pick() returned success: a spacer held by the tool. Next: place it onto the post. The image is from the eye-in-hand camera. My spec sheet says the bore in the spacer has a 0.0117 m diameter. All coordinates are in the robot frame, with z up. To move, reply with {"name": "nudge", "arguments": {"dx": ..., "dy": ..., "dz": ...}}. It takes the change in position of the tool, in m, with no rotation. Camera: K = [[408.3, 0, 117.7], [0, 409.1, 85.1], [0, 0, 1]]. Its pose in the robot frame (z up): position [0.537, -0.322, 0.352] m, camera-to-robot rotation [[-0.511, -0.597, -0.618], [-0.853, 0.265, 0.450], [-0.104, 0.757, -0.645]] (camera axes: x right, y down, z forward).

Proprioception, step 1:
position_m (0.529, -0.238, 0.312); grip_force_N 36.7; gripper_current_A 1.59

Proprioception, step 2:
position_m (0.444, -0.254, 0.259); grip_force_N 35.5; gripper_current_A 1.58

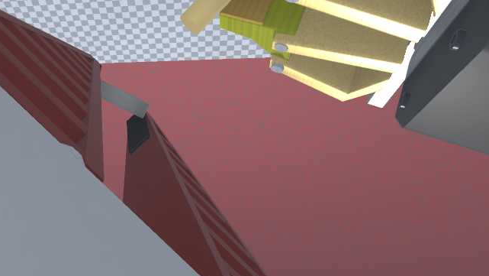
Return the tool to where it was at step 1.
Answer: {"name": "nudge", "arguments": {"dx": 0.085, "dy": 0.016, "dz": 0.053}}
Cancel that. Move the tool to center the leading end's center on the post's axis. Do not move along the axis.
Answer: {"name": "nudge", "arguments": {"dx": 0.002, "dy": -0.003, "dz": 0.003}}
